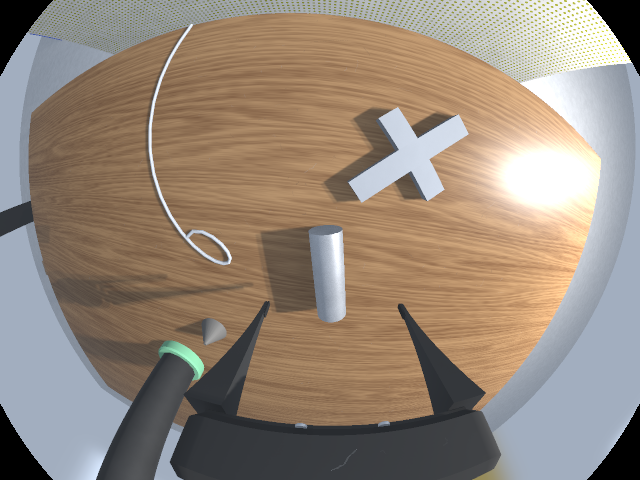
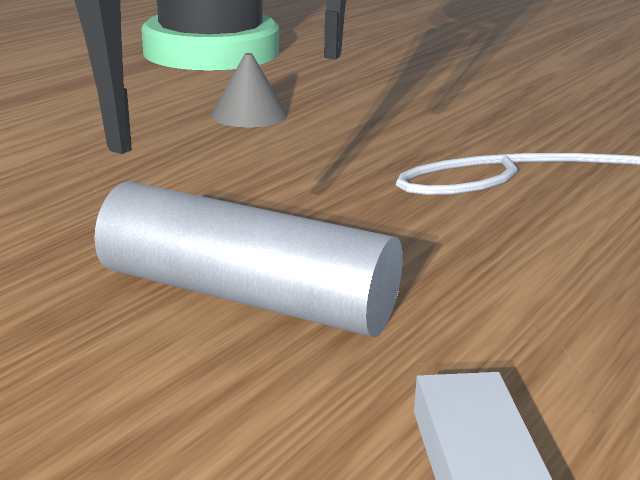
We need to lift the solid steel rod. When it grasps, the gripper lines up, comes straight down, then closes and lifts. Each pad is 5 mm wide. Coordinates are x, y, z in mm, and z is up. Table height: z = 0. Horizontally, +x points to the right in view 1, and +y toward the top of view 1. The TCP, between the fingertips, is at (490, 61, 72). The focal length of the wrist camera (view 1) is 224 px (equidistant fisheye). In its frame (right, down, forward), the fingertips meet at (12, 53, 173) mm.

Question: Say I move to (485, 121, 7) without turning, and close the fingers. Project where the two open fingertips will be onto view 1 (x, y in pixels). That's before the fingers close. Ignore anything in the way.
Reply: (274, 211) and (382, 214)

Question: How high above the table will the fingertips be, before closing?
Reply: 7 mm

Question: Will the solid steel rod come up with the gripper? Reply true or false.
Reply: false

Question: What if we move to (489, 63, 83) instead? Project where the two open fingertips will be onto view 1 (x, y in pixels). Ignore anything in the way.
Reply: (265, 309) and (401, 311)

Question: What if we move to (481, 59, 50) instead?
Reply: (266, 290) and (381, 293)

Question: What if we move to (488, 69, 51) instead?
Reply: (271, 282) and (390, 284)

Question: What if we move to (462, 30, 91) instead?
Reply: (238, 342) and (364, 349)

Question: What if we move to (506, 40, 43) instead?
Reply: (294, 304) and (401, 304)

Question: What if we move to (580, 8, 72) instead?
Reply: (372, 348) and (465, 338)

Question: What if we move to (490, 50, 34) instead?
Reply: (279, 290) and (386, 292)
